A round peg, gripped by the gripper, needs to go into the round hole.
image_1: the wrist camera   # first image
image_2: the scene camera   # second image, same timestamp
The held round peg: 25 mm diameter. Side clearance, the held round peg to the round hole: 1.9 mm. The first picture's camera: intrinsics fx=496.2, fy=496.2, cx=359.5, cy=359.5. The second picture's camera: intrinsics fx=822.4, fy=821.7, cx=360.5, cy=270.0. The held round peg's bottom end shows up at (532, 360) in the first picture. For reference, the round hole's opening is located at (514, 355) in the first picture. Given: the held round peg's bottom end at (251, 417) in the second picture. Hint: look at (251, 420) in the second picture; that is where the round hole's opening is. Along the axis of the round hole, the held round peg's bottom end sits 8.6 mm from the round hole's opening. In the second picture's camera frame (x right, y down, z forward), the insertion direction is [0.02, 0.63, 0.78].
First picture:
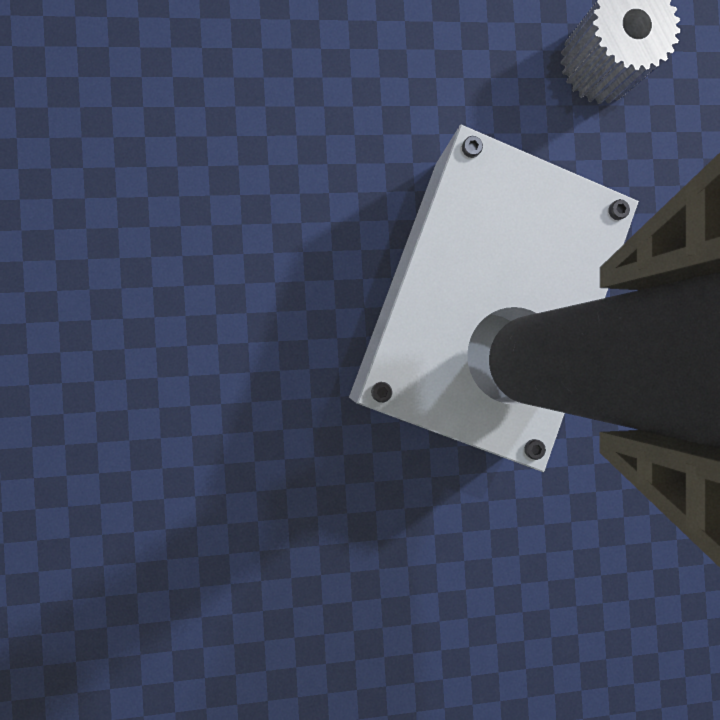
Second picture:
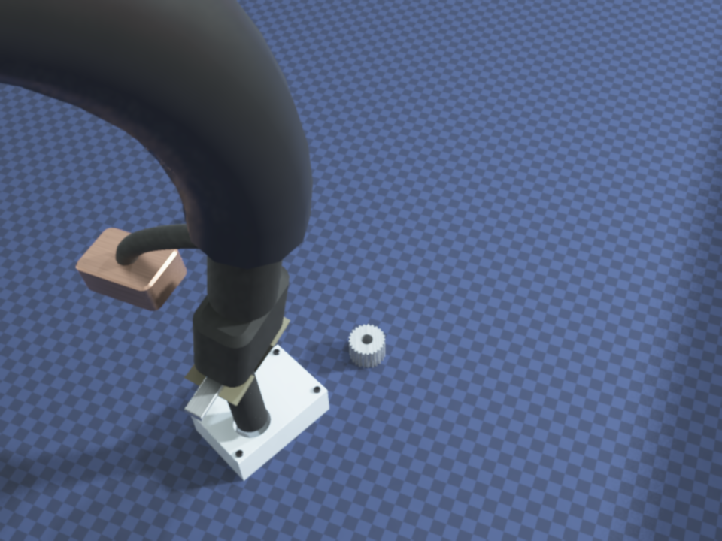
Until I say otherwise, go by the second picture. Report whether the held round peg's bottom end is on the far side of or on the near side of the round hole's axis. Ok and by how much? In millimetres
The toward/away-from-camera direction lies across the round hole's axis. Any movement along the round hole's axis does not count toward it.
near side, 2.1 mm

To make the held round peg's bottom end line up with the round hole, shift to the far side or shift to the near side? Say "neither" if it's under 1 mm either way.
far side

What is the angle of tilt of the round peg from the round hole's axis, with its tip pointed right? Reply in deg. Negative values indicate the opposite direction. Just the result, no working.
+2

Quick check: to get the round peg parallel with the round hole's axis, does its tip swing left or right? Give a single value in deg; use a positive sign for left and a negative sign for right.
+2
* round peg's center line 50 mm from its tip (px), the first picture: (647, 360)
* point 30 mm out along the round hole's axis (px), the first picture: (567, 352)
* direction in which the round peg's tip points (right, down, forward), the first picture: [-0.06, 0.00, 1.00]
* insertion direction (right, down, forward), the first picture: [-0.10, 0.02, 0.99]
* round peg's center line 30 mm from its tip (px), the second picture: (244, 397)
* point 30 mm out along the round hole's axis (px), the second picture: (246, 400)
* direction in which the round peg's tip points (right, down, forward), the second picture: [0.07, 0.63, 0.78]
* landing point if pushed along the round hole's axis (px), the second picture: (252, 422)
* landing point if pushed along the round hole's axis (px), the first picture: (519, 360)

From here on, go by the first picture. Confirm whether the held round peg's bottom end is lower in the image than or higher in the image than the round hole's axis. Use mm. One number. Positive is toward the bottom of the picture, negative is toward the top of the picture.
+1.5

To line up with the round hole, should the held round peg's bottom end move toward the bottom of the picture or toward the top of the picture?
up
